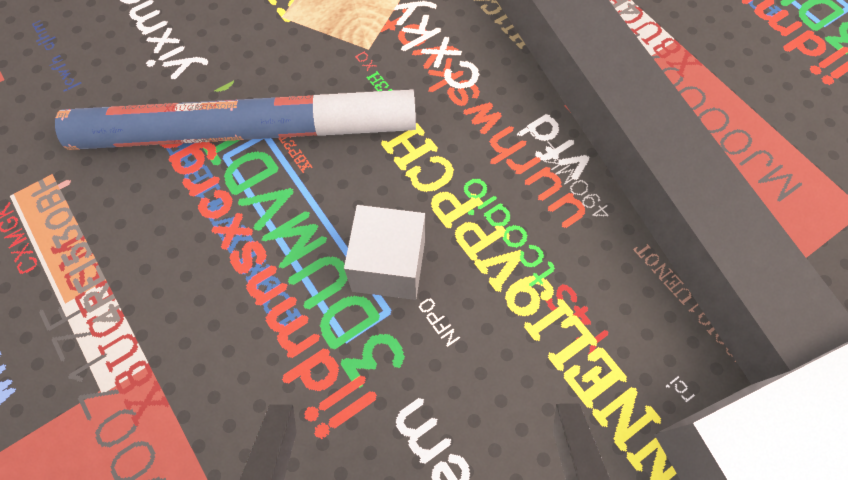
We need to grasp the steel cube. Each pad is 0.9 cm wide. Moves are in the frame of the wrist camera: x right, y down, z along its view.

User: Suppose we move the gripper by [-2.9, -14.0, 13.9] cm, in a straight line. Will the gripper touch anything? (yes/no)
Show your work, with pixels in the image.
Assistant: Path of the gripper's tip: [424, 418] to [363, 40]
Height above the table: 5.6 cm to -1.4 cm
After 12.7 cm, a finger hits the marker at [281, 122].
Answer: yes

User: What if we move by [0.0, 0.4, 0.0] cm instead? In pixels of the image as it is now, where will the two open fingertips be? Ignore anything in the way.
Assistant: [294, 437] and [554, 436]

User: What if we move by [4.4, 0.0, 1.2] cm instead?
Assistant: [468, 405] and [708, 405]
